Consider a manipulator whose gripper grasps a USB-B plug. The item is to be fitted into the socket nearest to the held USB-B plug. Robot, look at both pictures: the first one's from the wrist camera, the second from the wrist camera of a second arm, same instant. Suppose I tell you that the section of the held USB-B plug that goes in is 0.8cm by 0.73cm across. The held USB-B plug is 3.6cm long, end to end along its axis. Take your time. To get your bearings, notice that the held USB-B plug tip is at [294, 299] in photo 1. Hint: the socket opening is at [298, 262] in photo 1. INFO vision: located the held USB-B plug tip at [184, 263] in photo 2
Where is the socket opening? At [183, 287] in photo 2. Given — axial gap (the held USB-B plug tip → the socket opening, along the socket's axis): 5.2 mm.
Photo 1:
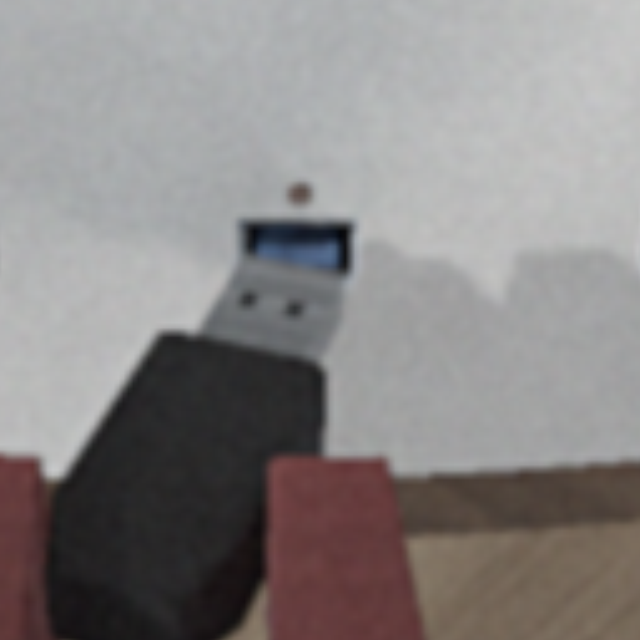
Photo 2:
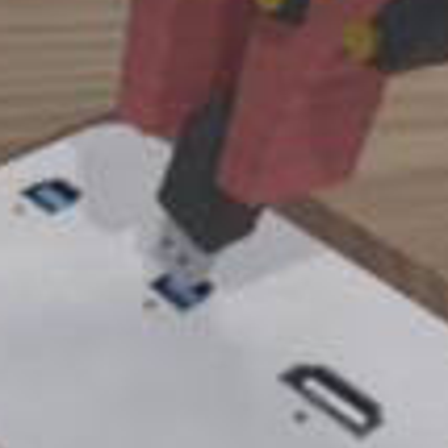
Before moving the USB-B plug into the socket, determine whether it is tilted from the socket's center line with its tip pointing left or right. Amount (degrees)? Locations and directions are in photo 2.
13 degrees left

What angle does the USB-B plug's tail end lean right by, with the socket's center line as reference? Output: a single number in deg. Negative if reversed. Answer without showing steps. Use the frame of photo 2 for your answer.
13

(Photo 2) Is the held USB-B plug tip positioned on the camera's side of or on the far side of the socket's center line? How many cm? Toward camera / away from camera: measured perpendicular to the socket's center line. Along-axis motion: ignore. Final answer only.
0.06 cm to the camera's side

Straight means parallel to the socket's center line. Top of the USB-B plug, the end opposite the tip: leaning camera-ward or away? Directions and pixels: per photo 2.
Camera-ward

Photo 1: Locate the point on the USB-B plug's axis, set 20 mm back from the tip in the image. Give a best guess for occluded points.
[202, 464]

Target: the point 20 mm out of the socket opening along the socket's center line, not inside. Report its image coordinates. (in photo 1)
[311, 430]

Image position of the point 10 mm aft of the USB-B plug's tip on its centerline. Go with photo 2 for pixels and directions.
[200, 224]

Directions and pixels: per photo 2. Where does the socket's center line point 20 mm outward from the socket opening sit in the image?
[185, 180]

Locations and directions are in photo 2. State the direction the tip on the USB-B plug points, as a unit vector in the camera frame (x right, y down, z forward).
[-0.27, 0.63, 0.72]

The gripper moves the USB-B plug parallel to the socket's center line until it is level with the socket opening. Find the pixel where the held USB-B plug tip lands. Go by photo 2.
[184, 290]

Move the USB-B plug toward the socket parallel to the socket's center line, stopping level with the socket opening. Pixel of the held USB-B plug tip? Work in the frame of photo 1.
[291, 259]

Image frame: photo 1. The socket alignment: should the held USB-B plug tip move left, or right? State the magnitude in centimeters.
0.05 cm right

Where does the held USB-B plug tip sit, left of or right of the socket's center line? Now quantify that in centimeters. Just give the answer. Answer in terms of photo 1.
0.05 cm left
